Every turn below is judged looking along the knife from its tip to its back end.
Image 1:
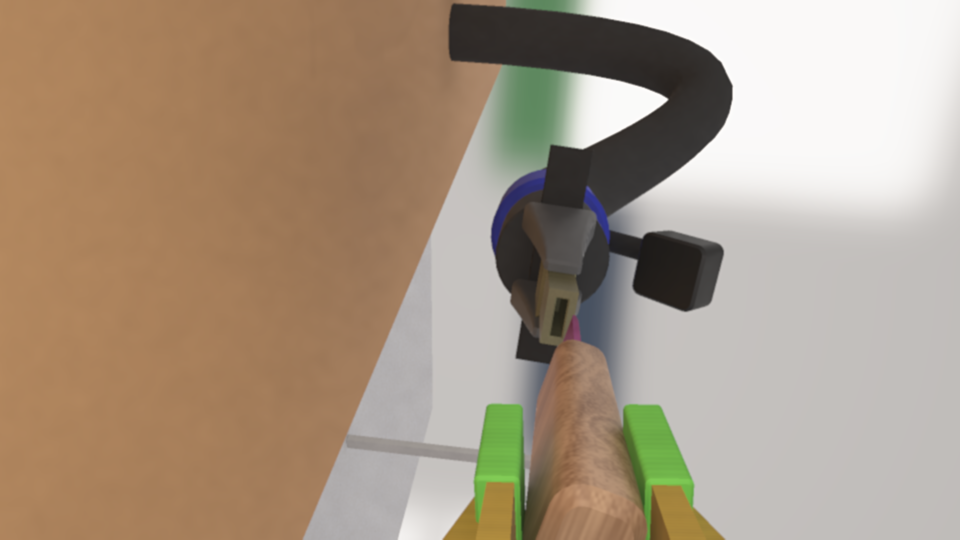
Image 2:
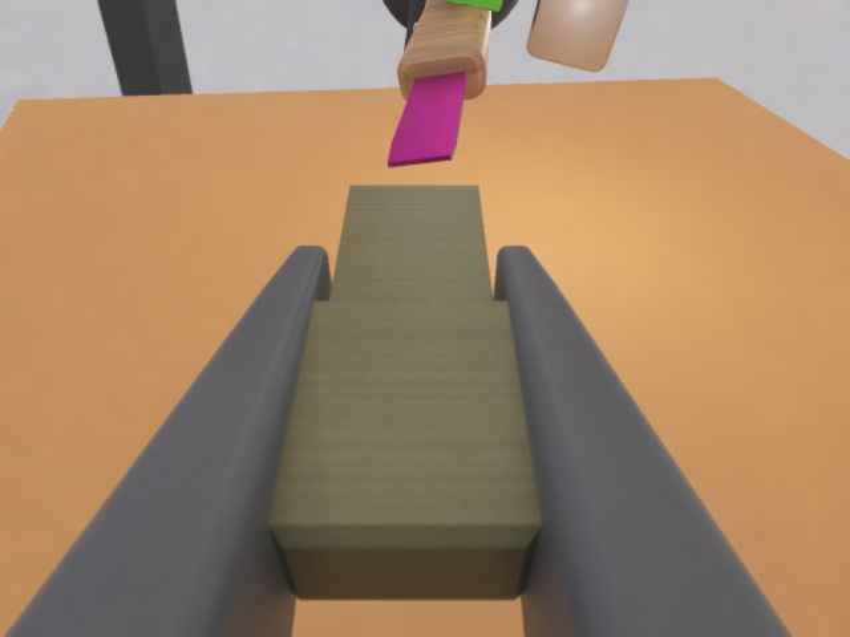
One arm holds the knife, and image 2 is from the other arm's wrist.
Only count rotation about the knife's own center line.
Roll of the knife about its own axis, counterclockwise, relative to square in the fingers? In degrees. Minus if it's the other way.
21
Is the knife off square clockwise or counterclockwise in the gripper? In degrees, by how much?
counterclockwise, 21 degrees
